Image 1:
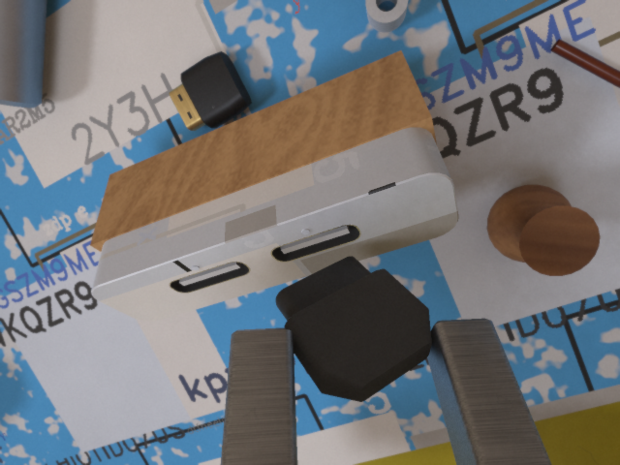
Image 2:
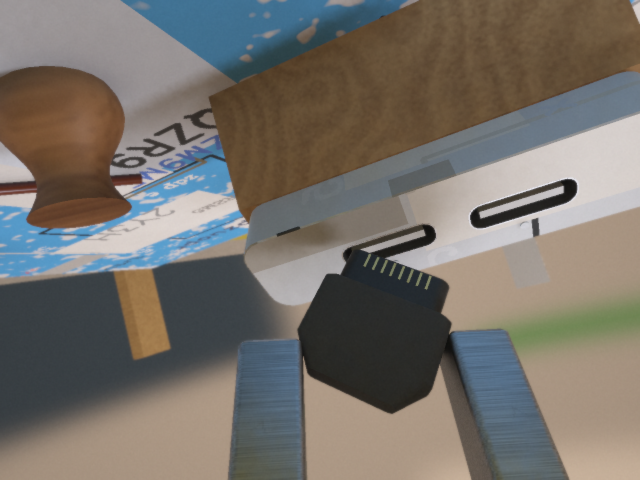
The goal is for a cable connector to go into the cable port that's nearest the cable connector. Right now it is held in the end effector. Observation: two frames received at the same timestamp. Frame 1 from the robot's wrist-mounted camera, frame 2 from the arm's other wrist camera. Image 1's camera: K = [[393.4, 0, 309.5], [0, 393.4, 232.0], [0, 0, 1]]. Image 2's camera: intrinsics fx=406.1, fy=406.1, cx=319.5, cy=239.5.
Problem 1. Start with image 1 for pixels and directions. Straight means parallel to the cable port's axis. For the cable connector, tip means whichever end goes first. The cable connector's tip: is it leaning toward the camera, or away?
away
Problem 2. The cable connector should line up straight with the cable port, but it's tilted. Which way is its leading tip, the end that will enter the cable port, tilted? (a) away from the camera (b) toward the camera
a
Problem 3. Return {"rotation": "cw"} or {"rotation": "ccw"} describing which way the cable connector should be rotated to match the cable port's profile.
{"rotation": "ccw"}
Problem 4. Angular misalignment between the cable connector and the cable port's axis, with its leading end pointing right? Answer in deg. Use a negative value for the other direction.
-27.3
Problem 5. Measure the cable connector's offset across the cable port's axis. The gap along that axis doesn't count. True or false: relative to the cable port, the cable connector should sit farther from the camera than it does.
False
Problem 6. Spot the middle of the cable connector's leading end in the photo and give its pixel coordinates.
(316, 281)
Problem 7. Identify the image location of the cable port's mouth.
(315, 244)
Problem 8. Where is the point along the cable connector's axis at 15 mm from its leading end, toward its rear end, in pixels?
(353, 323)
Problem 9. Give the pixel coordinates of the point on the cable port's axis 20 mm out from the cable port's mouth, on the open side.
(324, 316)
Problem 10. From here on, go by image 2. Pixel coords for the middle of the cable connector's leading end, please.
(398, 271)
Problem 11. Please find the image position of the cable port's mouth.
(388, 246)
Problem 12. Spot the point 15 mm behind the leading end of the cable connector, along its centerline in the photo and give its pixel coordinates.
(375, 328)
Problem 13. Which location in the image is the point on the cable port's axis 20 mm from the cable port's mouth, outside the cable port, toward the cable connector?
(402, 310)
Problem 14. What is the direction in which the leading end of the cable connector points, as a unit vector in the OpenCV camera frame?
[0.42, -0.75, 0.51]
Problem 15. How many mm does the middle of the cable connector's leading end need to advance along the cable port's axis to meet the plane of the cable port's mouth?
10.0 mm
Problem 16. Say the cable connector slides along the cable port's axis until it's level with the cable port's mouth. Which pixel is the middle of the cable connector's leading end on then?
(391, 241)
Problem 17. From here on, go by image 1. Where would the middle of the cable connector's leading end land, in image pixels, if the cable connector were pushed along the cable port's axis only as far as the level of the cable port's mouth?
(312, 247)
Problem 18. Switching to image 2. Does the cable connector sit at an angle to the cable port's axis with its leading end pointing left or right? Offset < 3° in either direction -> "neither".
Right
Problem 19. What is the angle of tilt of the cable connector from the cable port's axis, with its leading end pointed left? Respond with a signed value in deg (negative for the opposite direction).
-28.9
